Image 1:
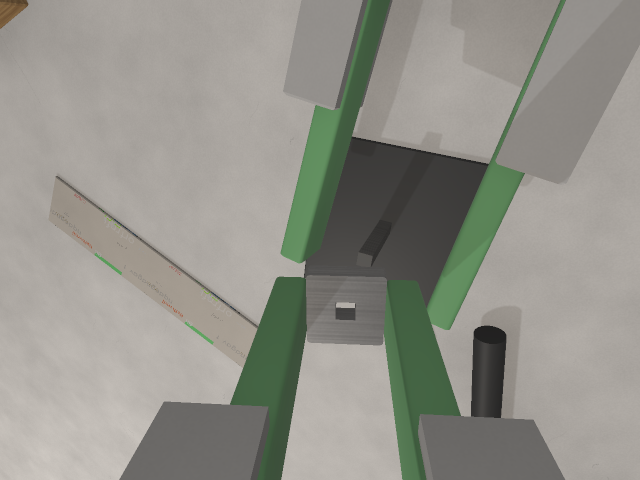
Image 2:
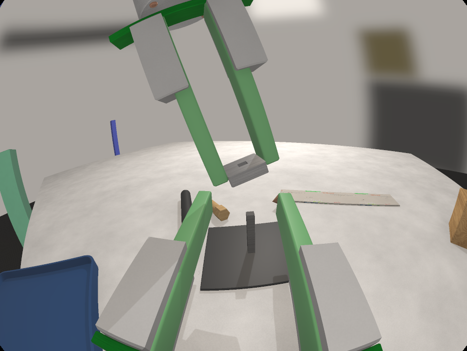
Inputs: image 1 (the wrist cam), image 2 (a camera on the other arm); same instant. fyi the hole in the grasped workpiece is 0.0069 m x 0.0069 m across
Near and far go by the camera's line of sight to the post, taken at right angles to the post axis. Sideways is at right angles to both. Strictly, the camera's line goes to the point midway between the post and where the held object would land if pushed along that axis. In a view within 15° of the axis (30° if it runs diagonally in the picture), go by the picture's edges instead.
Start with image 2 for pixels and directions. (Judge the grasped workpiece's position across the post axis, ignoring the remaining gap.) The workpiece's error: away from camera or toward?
Toward the camera.
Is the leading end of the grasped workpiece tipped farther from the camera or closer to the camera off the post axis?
farther
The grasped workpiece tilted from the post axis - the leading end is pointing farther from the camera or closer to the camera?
farther
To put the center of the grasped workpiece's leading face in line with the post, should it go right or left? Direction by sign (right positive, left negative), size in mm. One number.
2.0
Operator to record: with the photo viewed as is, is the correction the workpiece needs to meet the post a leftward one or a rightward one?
Rightward
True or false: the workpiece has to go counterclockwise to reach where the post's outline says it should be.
False.
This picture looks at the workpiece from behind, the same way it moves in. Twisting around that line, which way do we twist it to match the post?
Clockwise.
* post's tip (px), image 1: [364, 260]
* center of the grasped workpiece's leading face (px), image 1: [345, 299]
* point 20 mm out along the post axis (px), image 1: [350, 282]
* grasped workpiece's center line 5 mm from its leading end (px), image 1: [345, 306]
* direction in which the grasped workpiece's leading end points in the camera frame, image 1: [0.07, -0.37, 0.93]
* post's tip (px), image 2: [250, 213]
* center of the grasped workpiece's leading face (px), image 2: [246, 173]
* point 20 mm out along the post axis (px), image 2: [249, 190]
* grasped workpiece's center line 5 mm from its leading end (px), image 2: [243, 167]
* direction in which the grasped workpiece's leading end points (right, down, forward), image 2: [0.34, 0.86, 0.37]
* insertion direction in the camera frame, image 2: [0.07, 0.95, 0.29]
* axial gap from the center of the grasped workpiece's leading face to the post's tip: 33.9 mm
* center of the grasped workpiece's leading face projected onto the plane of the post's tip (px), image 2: [247, 214]
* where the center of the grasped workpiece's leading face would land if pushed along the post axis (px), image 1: [369, 259]
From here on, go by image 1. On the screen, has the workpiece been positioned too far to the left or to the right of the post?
It has been positioned too far to the right.
